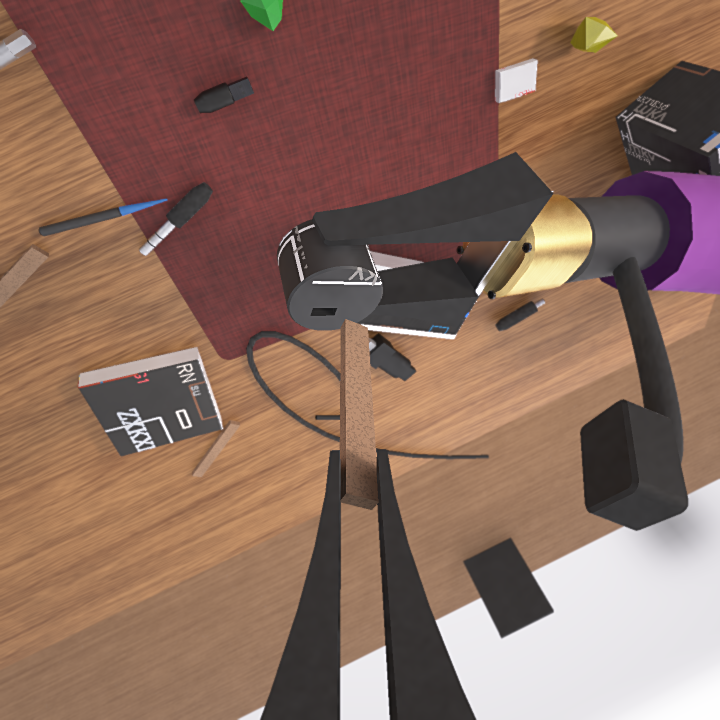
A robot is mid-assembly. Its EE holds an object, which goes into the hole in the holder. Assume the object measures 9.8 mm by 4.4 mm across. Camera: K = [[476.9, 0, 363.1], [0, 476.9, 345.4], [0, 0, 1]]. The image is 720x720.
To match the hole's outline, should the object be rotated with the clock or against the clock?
against

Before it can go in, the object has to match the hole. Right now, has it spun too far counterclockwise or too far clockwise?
clockwise

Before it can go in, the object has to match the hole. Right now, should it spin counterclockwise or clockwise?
counterclockwise

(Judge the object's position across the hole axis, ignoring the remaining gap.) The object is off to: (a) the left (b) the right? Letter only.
b

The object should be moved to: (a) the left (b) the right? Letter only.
a

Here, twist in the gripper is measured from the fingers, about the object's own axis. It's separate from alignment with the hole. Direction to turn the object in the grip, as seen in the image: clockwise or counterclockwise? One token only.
counterclockwise

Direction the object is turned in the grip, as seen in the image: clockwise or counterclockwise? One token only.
clockwise

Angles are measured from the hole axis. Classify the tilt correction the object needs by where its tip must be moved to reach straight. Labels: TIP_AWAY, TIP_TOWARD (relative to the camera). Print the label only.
TIP_TOWARD

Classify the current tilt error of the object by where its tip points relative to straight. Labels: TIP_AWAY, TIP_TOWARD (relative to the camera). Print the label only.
TIP_AWAY

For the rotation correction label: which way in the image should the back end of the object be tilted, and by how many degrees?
Right, 10°

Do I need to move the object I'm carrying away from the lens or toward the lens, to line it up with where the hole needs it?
I need to move it away from the lens.

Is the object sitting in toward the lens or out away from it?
in

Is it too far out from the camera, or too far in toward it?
Too far in toward the camera, 2 mm.
